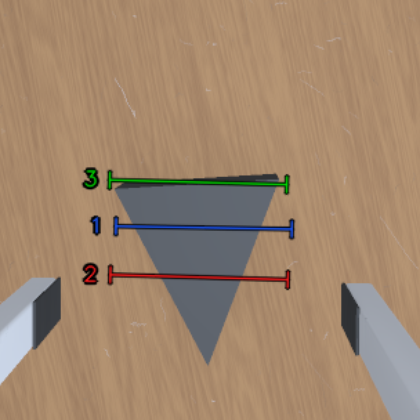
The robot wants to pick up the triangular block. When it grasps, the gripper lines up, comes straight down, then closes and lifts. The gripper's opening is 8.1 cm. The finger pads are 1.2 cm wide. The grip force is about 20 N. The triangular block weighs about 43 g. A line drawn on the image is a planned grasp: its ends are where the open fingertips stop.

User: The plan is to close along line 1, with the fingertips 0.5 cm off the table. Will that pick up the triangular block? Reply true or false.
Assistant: true
